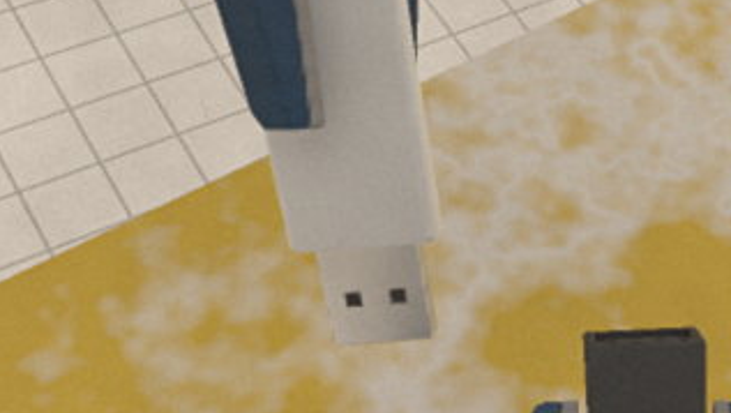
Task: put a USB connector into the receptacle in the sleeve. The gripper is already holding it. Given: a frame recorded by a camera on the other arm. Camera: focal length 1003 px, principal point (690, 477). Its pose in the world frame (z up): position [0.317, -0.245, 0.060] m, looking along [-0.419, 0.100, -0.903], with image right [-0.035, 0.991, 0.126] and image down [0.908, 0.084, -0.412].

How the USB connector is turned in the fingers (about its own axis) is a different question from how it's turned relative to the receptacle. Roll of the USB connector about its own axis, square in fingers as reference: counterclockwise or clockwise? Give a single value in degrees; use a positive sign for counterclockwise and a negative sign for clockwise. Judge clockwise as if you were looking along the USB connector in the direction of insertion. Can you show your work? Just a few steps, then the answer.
Across its tip, its midline runs from (338, 342) to (436, 334)
Square in the fingers, that would run from (347, 336) to (429, 340)
So it's rolled about 24° counterclockwise
So: 24
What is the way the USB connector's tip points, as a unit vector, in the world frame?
[0.65, 0.17, -0.74]
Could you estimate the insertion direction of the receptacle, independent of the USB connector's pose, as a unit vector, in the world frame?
[0.68, 0.13, -0.72]
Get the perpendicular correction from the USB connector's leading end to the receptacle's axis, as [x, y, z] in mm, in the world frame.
[-6.7, 31.6, -0.8]
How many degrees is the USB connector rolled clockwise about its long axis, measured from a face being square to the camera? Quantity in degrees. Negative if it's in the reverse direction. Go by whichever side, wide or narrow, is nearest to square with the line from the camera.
12
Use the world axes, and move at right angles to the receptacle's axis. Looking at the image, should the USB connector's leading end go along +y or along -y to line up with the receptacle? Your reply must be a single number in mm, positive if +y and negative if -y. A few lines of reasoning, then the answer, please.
Move right ≈ 32.2 mm, along [-0.17, 0.99, 0.01]
Move to the far side ≈ 1.7 mm, along [-0.71, -0.11, -0.69]
y: 32.2 × 0.99 + 1.7 × -0.11 = 31.7 mm
So: 31.7
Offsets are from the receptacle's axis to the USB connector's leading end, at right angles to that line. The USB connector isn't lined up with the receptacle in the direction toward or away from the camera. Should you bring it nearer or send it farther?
Farther
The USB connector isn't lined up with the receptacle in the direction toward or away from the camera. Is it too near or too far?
Too near
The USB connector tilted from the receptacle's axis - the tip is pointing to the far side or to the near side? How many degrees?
far side, 2 degrees
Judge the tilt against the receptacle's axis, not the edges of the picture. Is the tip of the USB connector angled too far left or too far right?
Too far right
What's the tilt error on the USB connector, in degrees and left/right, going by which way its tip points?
3° right
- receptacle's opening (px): (643, 335)
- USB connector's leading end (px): (387, 338)
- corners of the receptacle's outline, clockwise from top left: (593, 333), (688, 328), (694, 338), (595, 342)
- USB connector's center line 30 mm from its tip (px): (338, 79)
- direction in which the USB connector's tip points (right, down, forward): [0.06, 0.91, 0.42]
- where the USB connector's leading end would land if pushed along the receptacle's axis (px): (389, 352)
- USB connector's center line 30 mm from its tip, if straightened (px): (354, 78)
